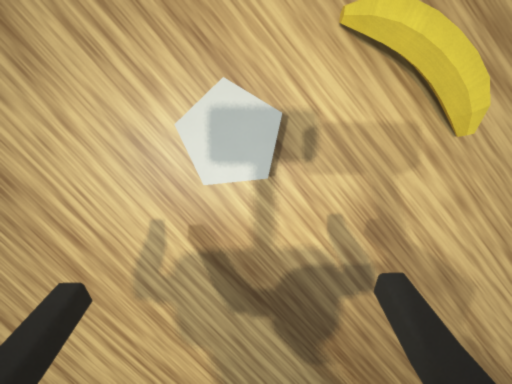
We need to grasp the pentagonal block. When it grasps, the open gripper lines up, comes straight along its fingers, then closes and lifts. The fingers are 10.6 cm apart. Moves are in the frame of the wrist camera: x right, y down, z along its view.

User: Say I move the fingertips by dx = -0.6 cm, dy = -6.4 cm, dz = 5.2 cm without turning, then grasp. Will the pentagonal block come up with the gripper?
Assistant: No

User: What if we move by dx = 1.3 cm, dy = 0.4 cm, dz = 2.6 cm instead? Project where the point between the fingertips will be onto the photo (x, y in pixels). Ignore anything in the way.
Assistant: (264, 276)

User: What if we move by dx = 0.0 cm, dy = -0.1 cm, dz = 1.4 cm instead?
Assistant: (235, 272)

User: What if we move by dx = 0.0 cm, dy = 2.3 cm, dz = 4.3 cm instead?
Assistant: (240, 299)

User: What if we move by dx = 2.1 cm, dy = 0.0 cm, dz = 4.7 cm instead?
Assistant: (278, 255)
